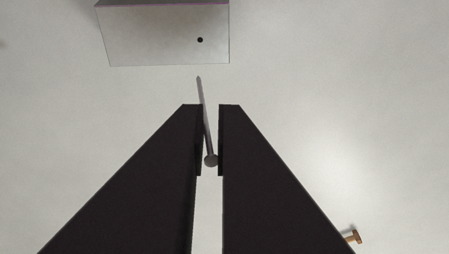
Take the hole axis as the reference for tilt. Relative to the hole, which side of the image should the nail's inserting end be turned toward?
Right
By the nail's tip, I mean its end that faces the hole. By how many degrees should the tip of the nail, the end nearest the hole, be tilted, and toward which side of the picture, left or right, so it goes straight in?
6.2° to the right
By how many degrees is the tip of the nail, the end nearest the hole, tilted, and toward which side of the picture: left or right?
6.2° to the left
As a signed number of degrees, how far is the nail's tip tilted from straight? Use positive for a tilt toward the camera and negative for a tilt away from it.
-2.5°
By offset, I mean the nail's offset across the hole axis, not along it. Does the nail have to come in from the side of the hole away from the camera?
Yes
